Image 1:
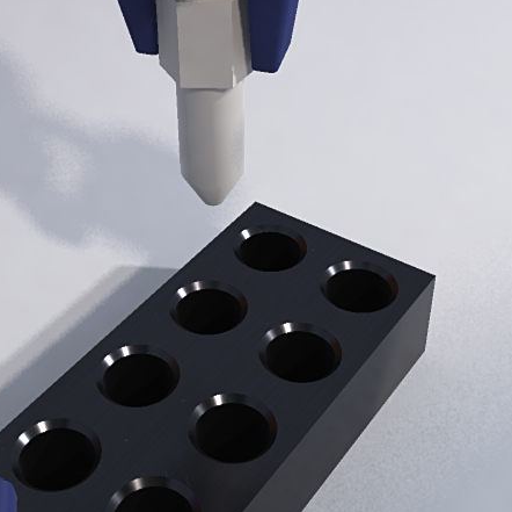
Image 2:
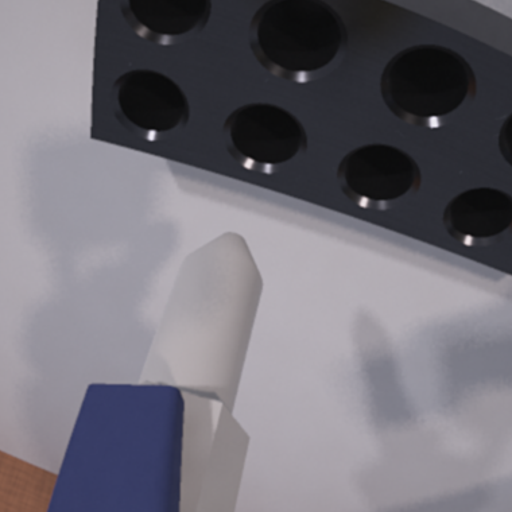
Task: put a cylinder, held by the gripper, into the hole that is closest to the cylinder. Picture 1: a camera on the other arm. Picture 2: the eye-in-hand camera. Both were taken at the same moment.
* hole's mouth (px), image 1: (208, 306)
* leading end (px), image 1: (213, 199)
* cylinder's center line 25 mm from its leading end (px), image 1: (211, 121)
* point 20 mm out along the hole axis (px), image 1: (206, 255)
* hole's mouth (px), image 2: (264, 139)
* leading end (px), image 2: (232, 241)
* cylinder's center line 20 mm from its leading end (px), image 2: (209, 316)
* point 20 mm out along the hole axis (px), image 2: (248, 185)
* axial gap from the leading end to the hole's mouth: 42.2 mm
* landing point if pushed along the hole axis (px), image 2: (270, 130)
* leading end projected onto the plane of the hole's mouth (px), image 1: (216, 312)

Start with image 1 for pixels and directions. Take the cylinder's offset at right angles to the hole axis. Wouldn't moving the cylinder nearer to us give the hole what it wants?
No

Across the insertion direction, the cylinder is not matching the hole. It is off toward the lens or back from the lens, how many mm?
Toward the lens, 2.7 mm.
